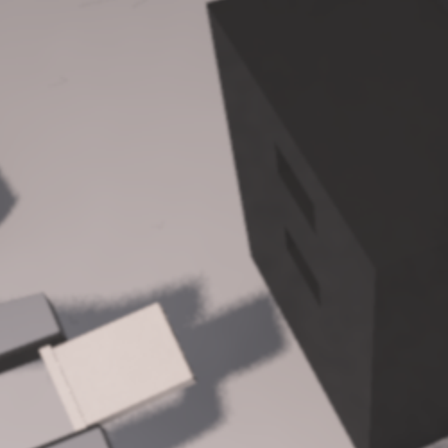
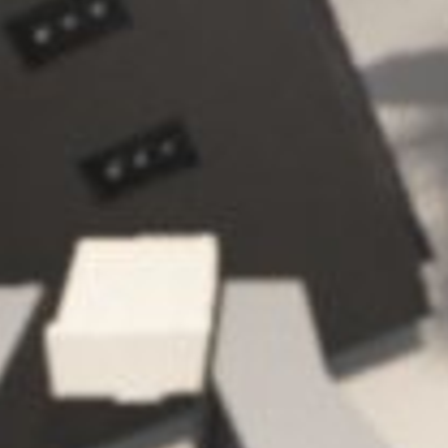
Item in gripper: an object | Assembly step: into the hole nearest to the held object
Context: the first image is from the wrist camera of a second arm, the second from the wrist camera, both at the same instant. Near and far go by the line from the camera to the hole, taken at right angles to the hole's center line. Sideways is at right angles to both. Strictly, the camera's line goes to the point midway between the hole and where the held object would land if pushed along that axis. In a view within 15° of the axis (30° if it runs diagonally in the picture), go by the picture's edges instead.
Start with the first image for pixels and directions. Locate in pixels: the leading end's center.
(178, 342)
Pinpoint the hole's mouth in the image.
(302, 265)
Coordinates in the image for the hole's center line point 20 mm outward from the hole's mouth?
(204, 302)
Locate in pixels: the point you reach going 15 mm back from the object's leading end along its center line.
(104, 375)
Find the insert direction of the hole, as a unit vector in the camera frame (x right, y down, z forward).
[0.90, -0.38, 0.21]
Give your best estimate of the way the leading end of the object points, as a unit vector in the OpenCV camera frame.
[0.90, -0.42, 0.13]
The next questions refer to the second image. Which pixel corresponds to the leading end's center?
(150, 264)
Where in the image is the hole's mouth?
(138, 163)
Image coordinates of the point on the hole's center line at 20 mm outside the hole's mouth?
(119, 209)
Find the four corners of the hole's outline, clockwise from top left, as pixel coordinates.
(74, 163), (179, 116), (203, 164), (99, 209)
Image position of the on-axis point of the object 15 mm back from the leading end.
(140, 324)
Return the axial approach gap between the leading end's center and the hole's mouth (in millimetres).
27.1
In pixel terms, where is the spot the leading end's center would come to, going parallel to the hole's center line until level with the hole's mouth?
(171, 195)
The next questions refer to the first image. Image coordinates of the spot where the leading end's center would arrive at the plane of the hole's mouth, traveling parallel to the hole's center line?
(308, 292)
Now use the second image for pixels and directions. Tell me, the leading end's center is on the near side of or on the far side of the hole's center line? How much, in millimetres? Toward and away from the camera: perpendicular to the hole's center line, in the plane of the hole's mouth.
2.6 mm to the far side
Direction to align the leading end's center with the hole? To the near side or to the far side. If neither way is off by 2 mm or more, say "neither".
Near side
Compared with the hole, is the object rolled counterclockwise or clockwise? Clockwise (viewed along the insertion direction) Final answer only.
Clockwise
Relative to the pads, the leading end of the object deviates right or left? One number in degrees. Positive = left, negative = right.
2
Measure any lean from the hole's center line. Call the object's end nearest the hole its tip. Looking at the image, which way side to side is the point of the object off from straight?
Left
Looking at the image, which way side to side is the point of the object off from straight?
Left
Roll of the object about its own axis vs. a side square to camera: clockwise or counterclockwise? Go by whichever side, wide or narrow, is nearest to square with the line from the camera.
Counterclockwise
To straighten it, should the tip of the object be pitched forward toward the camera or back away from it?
The tip should be pitched back away from the camera.
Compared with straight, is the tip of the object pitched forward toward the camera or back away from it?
The tip is pitched forward toward the camera.
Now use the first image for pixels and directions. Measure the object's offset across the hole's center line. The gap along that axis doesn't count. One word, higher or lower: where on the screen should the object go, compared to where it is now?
higher
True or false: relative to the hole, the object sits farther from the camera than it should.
True
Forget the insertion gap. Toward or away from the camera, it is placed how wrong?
Too far away from the camera
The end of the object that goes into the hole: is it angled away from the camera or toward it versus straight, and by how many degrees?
Toward the camera, 4°
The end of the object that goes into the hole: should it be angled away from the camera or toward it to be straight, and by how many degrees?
Away from the camera, 4°
